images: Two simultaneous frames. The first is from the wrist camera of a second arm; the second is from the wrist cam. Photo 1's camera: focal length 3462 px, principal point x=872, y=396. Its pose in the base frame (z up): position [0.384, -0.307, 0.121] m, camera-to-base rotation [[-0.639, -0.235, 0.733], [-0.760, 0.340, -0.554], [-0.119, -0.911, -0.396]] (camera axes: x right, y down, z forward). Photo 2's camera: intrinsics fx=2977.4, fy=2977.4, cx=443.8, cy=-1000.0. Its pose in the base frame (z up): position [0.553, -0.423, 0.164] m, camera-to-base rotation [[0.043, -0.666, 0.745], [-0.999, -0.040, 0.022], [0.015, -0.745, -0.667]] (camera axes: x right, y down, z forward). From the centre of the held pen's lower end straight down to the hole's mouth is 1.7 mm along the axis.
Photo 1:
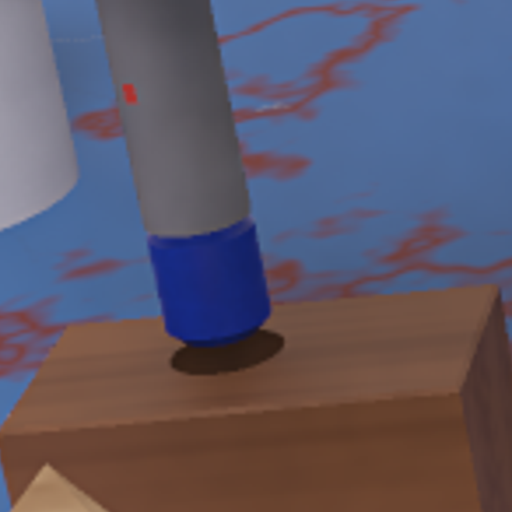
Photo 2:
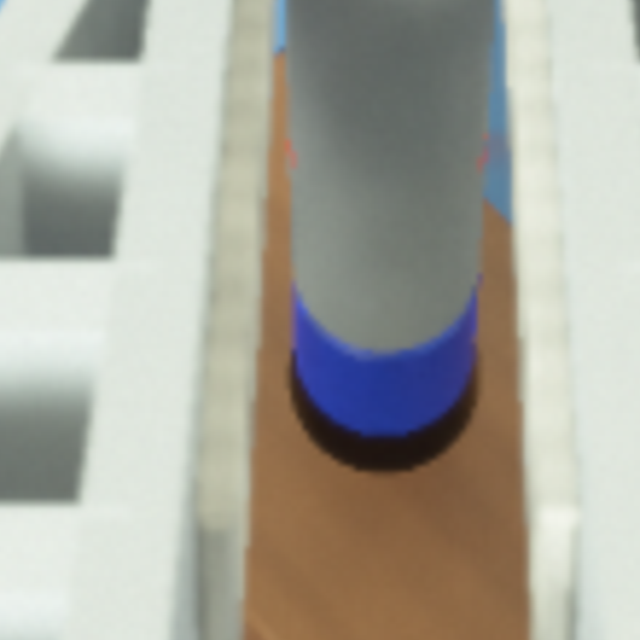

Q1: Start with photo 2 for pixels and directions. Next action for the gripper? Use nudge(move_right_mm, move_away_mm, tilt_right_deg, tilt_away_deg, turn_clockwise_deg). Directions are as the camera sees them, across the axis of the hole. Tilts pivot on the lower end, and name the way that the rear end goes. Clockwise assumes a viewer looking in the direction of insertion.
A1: nudge(0.0, -0.3, 0, 0, 0)
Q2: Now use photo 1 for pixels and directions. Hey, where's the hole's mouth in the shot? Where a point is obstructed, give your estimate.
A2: x=227, y=351
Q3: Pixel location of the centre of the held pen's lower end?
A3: x=221, y=330
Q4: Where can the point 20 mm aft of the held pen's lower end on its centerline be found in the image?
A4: x=170, y=87
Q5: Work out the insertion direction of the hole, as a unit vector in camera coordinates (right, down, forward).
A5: [0.12, 0.91, 0.40]
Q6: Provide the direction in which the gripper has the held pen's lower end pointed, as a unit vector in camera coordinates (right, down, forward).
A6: [0.12, 0.91, 0.39]
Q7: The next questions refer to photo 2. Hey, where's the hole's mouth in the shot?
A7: x=384, y=374
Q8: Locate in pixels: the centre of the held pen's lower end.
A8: x=384, y=352
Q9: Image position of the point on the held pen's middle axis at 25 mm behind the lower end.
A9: x=388, y=80
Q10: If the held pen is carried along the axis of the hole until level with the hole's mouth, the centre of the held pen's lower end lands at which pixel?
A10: x=384, y=368
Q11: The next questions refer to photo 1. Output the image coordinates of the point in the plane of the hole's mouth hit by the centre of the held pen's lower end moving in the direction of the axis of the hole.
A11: x=225, y=351
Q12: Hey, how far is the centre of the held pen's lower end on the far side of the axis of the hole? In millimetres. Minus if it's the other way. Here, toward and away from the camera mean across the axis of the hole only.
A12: 0
